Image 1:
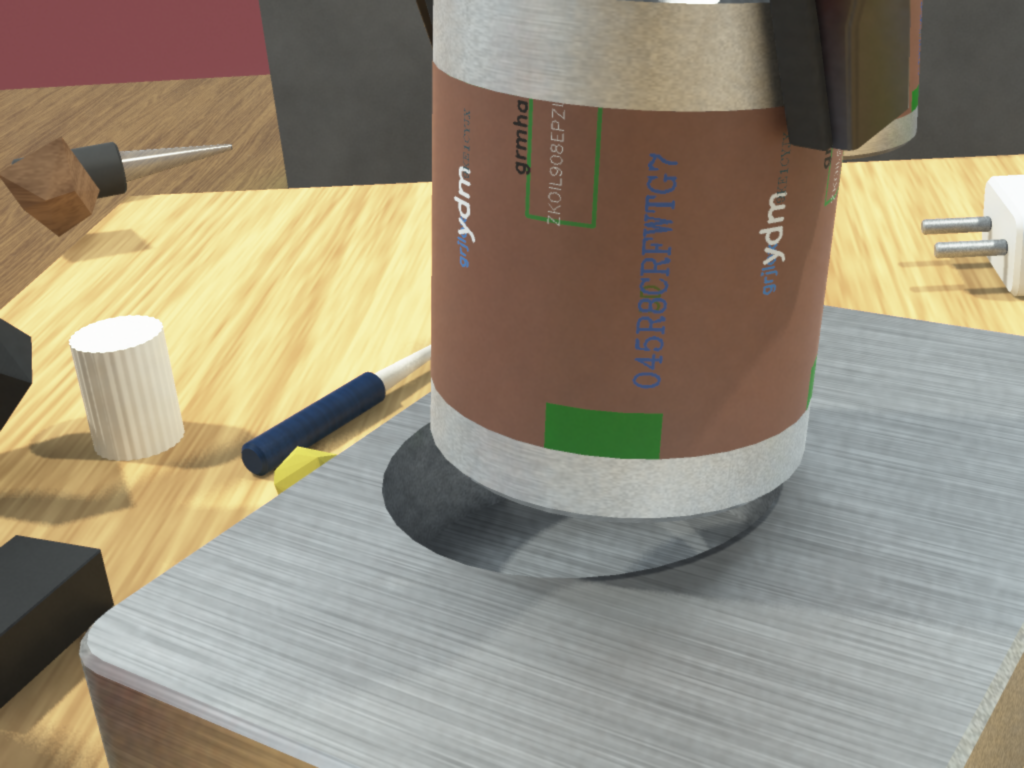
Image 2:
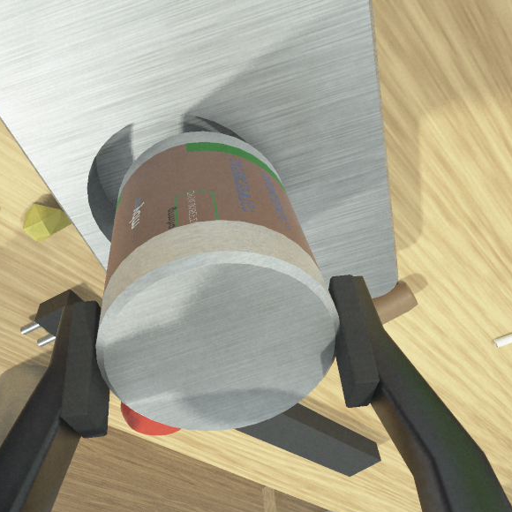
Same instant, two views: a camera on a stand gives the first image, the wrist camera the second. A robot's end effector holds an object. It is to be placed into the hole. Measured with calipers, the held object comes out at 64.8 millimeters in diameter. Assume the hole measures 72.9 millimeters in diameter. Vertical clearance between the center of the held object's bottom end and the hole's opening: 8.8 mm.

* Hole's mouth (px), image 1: (581, 465)
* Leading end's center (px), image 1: (615, 435)
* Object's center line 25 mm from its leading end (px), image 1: (624, 302)
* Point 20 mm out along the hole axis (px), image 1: (574, 366)
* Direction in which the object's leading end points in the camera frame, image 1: [-0.03, 0.91, 0.41]
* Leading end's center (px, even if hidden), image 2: (204, 213)
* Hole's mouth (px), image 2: (182, 203)
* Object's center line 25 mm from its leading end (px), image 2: (208, 246)
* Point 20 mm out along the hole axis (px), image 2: (181, 233)
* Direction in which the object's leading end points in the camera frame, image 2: [-0.17, -0.63, 0.75]
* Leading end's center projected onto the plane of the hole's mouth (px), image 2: (203, 200)
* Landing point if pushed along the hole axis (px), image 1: (618, 479)

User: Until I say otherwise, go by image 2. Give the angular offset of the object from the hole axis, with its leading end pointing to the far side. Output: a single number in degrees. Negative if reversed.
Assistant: 5.9

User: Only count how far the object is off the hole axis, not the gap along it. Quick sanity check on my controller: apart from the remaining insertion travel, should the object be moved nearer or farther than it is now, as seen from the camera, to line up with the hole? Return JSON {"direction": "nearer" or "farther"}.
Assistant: {"direction": "farther"}

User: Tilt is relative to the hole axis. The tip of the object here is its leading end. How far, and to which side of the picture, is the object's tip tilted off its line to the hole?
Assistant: 2.7° to the left

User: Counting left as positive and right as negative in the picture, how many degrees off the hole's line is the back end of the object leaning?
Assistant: -2.7°
